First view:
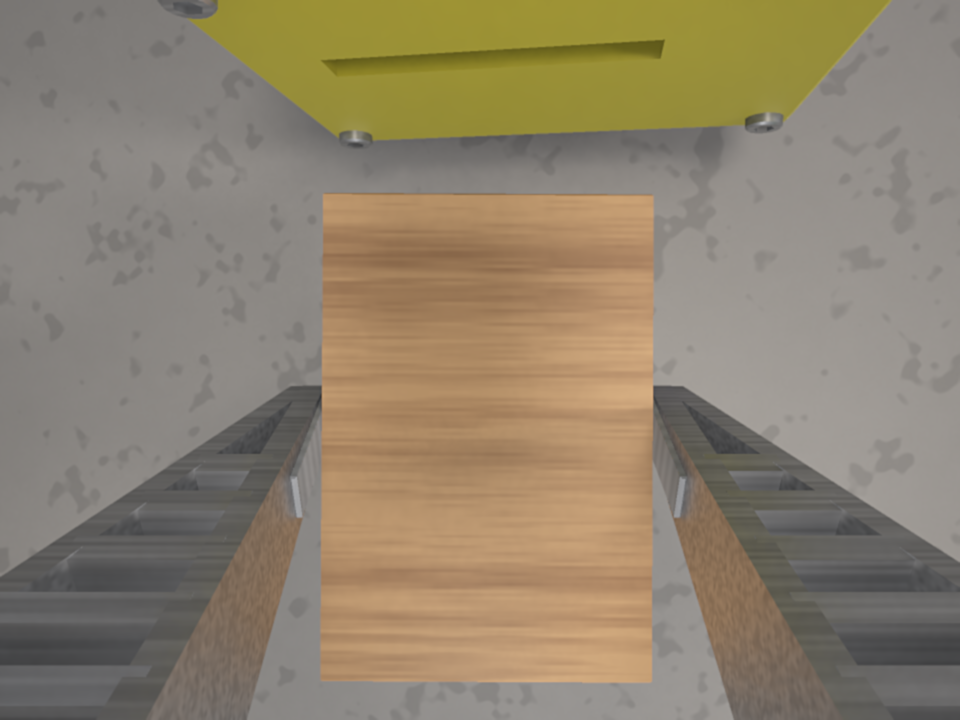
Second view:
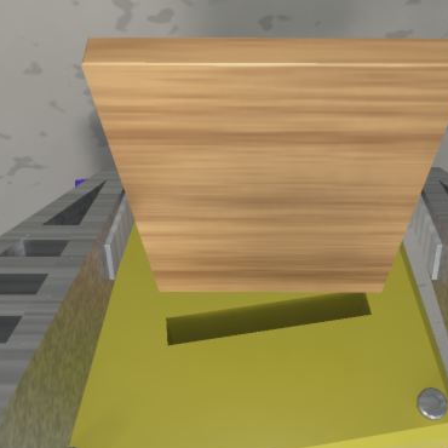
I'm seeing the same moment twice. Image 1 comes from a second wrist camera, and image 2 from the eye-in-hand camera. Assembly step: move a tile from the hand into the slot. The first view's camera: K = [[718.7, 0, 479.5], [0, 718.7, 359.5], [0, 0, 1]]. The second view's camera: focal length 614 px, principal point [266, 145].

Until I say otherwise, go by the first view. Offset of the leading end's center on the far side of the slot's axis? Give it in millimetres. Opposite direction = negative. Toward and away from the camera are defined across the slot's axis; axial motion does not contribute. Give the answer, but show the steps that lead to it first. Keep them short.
The first view: leading end at [488, 197], slot at [489, 59]
The second view: leading end at [270, 281], slot at [269, 316]
Let g be the gap along the axis, d the offset away from the first view's camera, and s the offset to the right in the first view
s ≈ -0.1 mm
In the first view it looks 15.7 mm out along the axis: 0.93 g + 0.36 d = 15.7
In the second view it looks 6.0 mm out along the axis: 0.38 g + 0.92 d - 0.03 s = 6.0
Solving: g = 17.1 mm, d = -0.5 mm
Final answer: -0.5
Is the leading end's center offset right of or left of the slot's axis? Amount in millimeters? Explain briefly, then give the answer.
Leading end at [488, 197], slot at [489, 59]
Gap along the axis ≈ 17.0 mm
Pushed straight in, it lands at [488, 58]
Its miss has a component of 0.9 px left
Scale that way ≈ 8.12 px/mm
Offset = 0.9 / 8.12 = 0.1 mm
Final answer: 0.1 mm left
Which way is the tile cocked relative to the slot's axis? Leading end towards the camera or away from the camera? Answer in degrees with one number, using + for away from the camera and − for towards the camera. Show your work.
If it were straight, the tile would be seen about 79° from end-on
It's seen about 77° from end-on
Its tail end leans 79 - 77 = 2° towards the camera, so its leading end points away from the camera
Final answer: 2
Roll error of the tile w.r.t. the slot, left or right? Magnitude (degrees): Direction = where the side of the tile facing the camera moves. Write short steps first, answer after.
Across its leading end, its midline runs from [326, 196] to [649, 197]
Matched to the slot, that would run from [333, 202] to [653, 191]
So it's rolled about 9° right
Final answer: 9° right
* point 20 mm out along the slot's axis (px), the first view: [489, 222]
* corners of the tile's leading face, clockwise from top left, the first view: [323, 192], [653, 194], [645, 201], [330, 200]
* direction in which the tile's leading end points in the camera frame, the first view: [0.00, -1.00, 0.00]
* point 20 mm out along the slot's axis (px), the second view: [269, 272]
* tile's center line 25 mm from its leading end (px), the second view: [272, 213]
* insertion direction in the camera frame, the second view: [0.00, 0.61, 0.79]
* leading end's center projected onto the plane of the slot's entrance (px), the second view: [269, 318]
